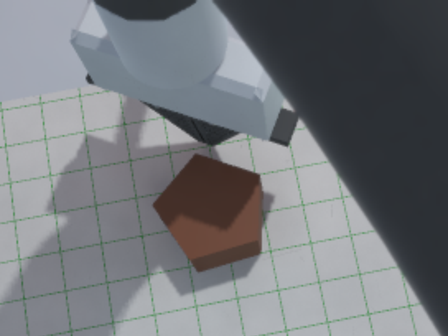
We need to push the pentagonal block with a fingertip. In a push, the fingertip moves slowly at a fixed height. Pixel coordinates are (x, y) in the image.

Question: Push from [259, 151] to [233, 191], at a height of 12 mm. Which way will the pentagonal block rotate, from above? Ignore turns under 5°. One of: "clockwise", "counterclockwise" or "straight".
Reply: straight
